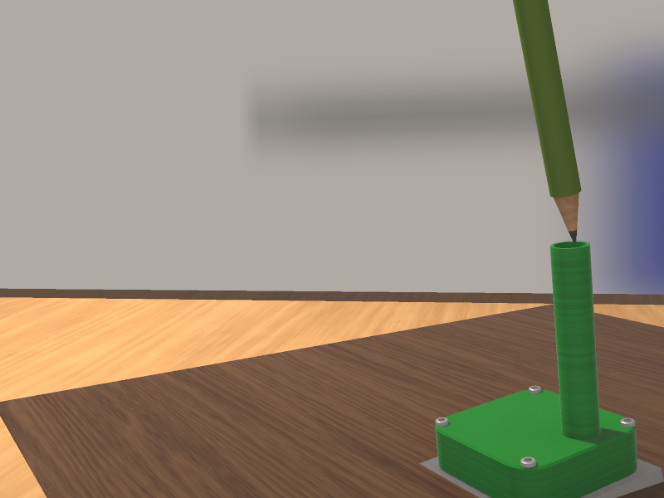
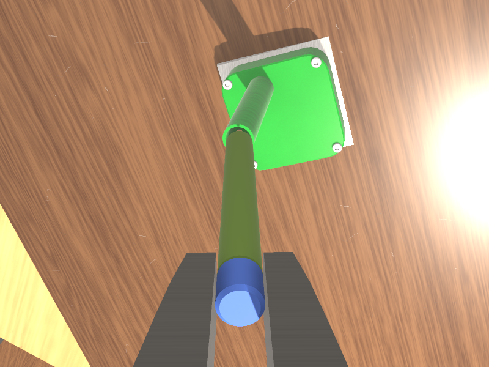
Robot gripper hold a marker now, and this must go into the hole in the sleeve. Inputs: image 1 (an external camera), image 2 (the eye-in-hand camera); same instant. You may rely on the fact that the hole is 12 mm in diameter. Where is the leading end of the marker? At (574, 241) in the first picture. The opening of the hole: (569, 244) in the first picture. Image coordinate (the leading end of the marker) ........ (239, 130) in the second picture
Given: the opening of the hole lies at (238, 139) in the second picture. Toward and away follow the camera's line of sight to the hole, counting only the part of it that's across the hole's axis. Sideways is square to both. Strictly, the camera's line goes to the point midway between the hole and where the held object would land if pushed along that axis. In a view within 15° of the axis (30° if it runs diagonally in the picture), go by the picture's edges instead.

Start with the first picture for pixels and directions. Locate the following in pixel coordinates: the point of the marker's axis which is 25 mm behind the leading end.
(562, 177)
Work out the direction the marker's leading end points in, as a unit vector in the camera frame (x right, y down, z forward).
[0.26, 0.92, 0.29]
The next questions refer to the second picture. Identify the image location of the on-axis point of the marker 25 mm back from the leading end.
(239, 148)
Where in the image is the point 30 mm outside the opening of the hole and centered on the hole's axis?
(225, 167)
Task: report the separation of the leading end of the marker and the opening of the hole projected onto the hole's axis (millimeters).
2.1
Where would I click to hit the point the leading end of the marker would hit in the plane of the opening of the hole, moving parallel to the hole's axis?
(240, 128)
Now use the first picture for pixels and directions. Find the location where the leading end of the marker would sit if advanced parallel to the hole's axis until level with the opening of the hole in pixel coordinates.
(575, 247)
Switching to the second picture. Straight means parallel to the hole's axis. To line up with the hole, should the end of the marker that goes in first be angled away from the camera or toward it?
toward
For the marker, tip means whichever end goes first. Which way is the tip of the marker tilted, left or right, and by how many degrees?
Left, 7.2 degrees
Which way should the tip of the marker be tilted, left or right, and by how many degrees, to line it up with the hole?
Right, 7.2 degrees
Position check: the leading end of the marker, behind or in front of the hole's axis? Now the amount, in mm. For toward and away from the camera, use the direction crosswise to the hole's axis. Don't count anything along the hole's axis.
5.3 mm in front
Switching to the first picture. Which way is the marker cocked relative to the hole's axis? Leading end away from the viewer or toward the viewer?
Away
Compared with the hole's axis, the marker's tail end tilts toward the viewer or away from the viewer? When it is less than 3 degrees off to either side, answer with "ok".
Toward
